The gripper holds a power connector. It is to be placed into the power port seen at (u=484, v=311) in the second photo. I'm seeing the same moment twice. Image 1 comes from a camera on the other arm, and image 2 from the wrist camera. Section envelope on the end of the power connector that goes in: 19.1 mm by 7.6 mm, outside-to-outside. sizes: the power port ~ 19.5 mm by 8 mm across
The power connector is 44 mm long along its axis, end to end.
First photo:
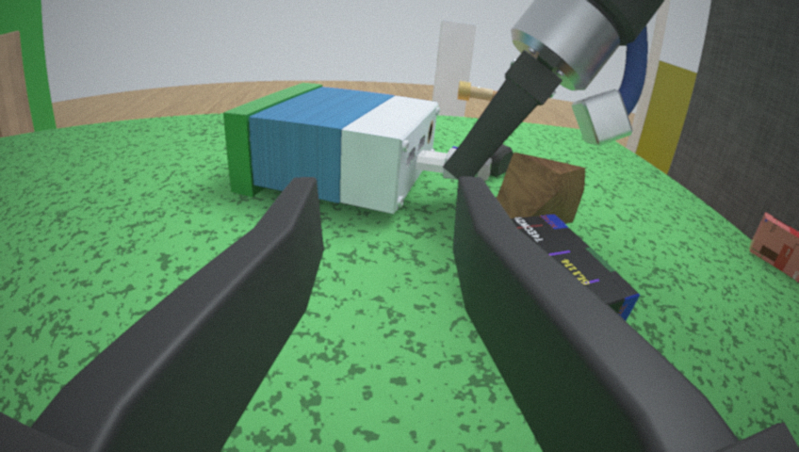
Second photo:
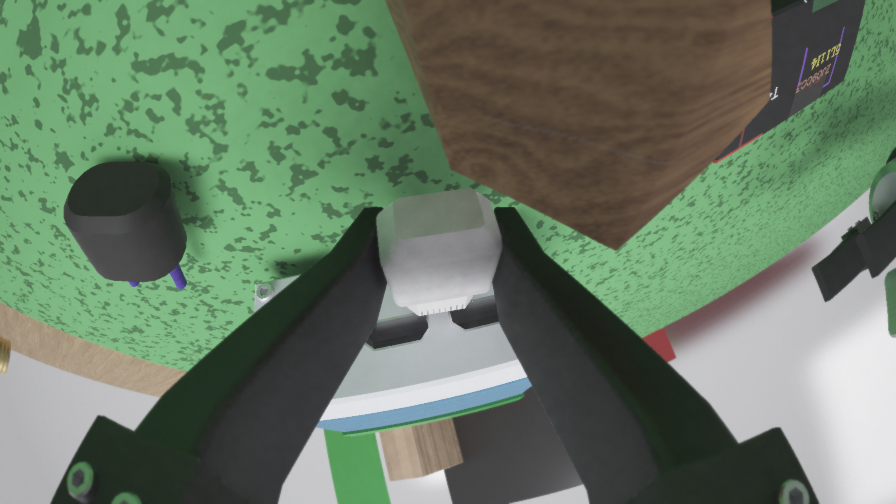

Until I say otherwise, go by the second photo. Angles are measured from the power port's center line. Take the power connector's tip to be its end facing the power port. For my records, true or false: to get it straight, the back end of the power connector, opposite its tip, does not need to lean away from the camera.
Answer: False

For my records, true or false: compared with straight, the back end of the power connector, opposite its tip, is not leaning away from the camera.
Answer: True

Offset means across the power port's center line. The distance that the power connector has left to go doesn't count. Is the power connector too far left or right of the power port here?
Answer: left

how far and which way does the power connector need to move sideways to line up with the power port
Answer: 13 mm right

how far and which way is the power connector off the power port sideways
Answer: 13 mm left

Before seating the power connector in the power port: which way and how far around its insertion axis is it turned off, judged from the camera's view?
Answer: clockwise 2.9°

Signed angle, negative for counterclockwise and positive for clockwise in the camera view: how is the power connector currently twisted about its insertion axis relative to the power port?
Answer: 2.9°

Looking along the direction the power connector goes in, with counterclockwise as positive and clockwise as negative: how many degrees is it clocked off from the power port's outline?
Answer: -2.9°

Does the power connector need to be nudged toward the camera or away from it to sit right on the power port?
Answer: Toward it
